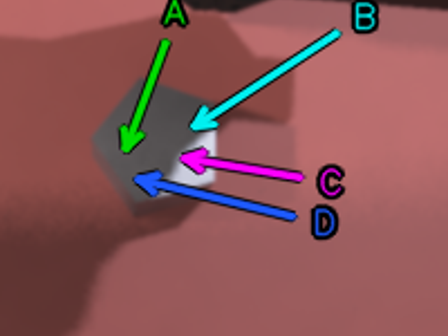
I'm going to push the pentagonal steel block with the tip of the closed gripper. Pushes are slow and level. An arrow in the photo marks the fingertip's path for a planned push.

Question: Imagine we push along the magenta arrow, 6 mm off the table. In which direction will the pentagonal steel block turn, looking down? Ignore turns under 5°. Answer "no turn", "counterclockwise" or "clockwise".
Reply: no turn
